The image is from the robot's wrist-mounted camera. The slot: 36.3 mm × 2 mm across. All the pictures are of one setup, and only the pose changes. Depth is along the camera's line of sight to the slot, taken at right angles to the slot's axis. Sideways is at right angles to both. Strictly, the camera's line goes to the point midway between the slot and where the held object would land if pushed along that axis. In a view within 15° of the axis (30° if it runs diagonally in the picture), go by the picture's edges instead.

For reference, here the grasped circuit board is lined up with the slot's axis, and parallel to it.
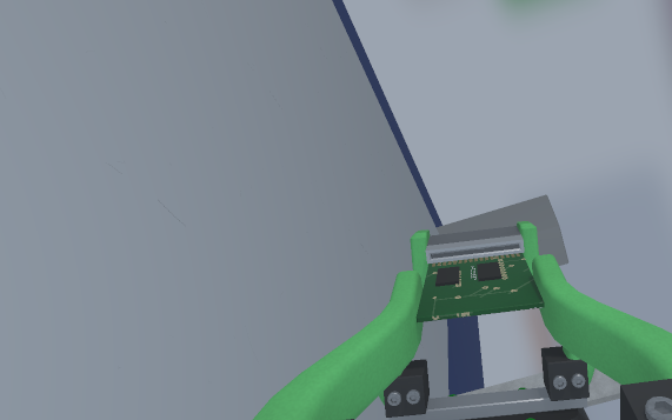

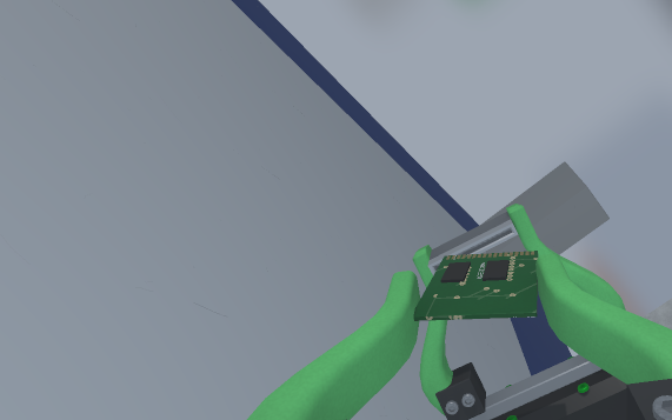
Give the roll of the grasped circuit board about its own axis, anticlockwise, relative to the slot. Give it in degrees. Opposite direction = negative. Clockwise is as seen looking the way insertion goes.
-21
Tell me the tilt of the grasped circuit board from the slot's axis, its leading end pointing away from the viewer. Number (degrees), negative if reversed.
-3
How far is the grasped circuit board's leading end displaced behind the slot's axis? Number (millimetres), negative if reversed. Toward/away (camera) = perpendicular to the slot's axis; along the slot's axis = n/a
-2.4

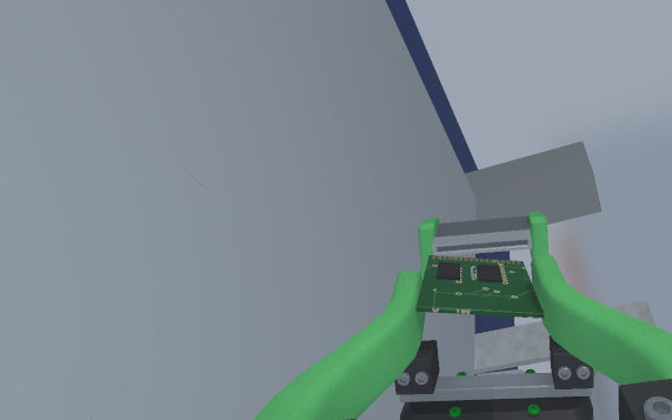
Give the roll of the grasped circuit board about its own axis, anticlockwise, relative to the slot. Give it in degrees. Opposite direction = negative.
-11
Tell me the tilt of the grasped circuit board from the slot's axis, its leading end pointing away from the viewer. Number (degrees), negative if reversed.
8
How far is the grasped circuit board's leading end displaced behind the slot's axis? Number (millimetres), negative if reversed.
1.9

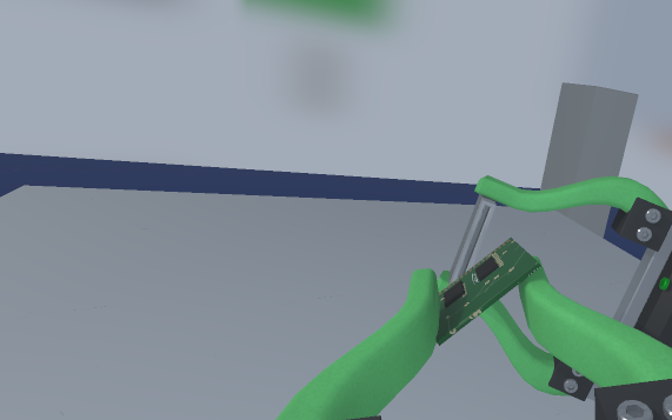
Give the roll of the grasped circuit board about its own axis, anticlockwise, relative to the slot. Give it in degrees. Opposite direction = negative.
-33
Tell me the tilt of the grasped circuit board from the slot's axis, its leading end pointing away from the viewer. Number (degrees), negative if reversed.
7
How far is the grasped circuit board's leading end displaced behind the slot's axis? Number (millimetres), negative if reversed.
5.3

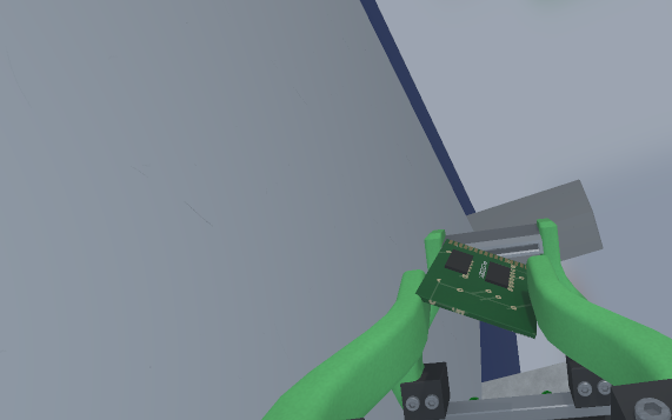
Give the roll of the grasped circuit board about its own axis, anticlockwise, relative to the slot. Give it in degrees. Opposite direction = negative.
-25
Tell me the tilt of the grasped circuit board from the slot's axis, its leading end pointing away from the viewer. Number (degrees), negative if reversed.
-3
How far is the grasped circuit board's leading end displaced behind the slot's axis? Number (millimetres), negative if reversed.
0.1

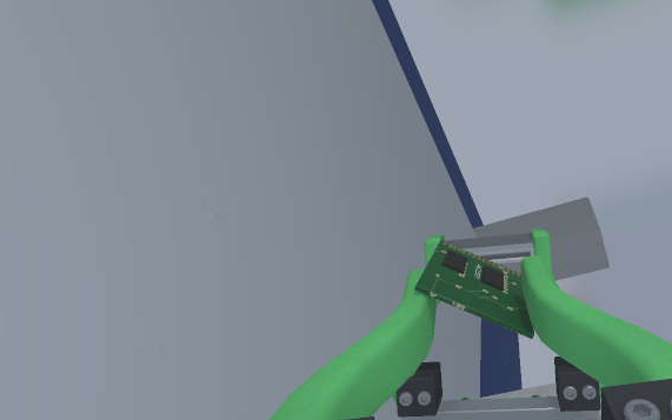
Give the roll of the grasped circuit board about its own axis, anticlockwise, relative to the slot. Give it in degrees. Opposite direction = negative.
-29
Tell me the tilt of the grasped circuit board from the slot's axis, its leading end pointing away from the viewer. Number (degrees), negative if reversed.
0
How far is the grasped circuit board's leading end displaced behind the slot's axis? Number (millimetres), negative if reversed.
-3.1

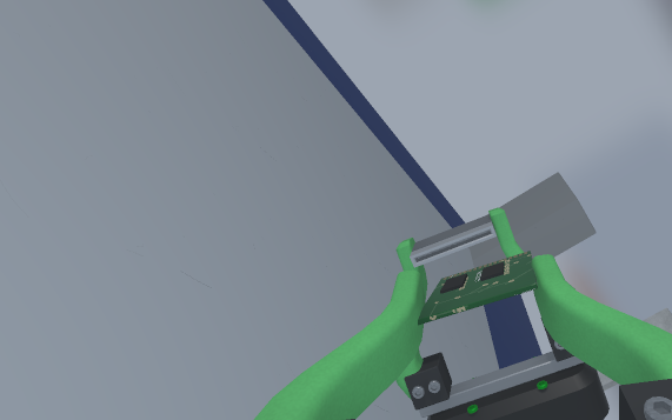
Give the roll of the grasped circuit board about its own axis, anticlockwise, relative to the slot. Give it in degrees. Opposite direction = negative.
-2
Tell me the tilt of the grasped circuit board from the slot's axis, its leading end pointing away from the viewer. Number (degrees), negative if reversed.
6
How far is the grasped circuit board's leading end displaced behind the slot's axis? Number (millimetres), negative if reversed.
-0.6

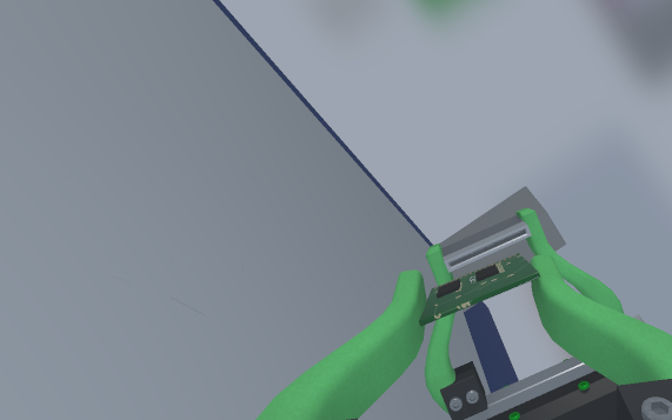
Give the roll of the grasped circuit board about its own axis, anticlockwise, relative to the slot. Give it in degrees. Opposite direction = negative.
-1
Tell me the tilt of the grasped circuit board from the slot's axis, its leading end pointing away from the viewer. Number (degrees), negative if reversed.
10
